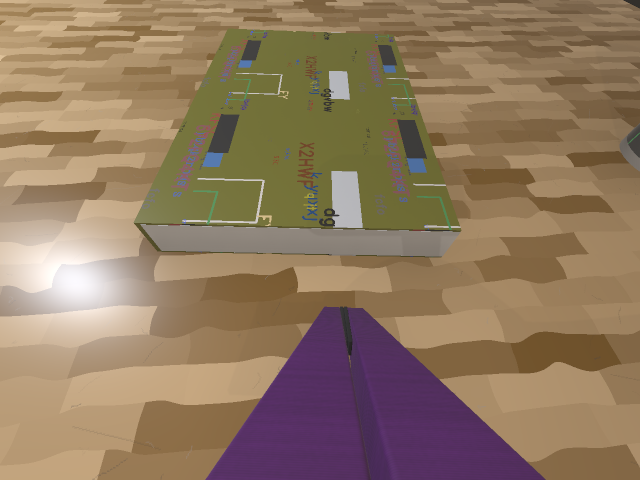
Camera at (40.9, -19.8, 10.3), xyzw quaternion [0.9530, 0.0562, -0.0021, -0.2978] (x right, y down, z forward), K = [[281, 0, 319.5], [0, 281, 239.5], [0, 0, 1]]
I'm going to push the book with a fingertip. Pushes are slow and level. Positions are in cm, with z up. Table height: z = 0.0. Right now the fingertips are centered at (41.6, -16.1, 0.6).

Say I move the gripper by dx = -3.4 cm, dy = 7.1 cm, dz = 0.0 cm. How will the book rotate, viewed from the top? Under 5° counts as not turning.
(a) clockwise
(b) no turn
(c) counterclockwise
a
